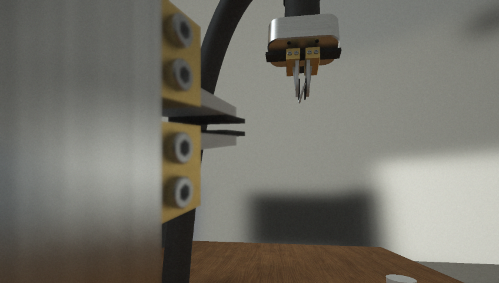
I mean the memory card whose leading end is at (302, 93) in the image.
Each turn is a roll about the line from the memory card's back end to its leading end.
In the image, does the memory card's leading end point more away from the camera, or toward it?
Toward
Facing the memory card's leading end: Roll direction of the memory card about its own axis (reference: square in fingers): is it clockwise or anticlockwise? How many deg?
Clockwise, 15.3°
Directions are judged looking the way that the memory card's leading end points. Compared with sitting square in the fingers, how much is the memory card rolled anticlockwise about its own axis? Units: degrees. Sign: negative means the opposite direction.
+15.3
